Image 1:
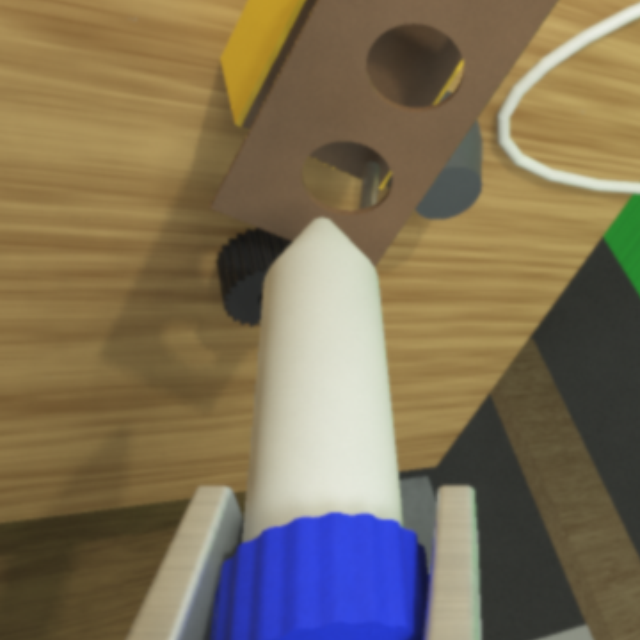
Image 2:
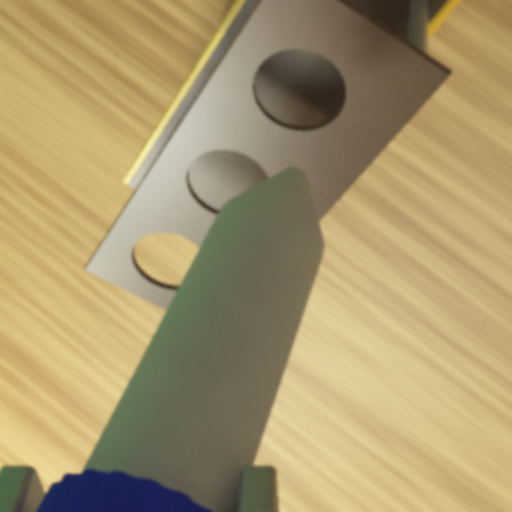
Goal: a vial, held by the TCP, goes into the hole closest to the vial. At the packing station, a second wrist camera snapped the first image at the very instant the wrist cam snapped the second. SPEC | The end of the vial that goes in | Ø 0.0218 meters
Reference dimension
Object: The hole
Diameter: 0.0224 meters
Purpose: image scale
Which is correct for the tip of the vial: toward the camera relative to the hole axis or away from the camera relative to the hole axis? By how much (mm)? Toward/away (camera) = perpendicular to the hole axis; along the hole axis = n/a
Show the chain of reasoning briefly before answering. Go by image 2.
Image 2: tip at (295, 177), hole at (299, 91)
Image 1: tip at (321, 228), hole at (347, 179)
Let g be the gap along the axis, d the offset away from image 2's camera, and s the offset to the right in image 2
s ≈ 3.7 mm
In image 2 it looks 17.8 mm out along the axis: 0.52 g + 0.86 d - 0.02 s = 17.8
In image 1 it looks 11.3 mm out along the axis: 0.57 g - 0.82 d + 0.02 s = 11.3
Solving: g = 26.5 mm, d = 4.7 mm
Answer: Away, 4.7 mm
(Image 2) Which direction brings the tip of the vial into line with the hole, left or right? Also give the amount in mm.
Left, 3.7 mm
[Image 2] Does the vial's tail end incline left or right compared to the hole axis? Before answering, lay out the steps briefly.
Tip at (295, 177)
50 mm back along its center line: (217, 360)
If it were straight, that would be at (252, 362)
The difference has a component of 35.0 px left
At about 6.24 px/mm, that's 35.0 / 6.24 = 5.6 mm
Its tail end leans asin(5.6 / 50) = 6° that way, so its tip points right
Answer: Left
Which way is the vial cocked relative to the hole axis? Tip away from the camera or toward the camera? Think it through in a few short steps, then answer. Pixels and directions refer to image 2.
If it were straight, the vial would be seen about 37° from end-on
It's seen about 40° from end-on
Its tail end leans 40 - 37 = 3° away from the camera, so its tip points toward the camera
Answer: Toward
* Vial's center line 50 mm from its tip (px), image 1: (323, 407)
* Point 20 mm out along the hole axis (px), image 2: (287, 138)
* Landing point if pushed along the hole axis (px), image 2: (310, 111)
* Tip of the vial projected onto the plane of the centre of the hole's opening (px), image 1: (333, 161)
